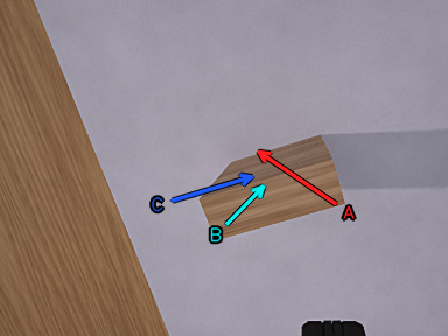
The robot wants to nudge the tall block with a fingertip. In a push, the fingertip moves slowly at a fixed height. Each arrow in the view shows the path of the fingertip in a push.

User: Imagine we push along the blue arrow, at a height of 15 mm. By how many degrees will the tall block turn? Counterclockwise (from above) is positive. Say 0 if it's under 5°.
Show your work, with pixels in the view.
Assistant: The push goes from [173, 200] to [251, 177].
In the view, it goes mostly right.
The center of mass is at [276, 178]. Projected to the push's height, it's at [278, 168].
The push's line passes through the center of mass.
Pushing right, through the center of mass, slides it with almost no turn.
Answer: 0
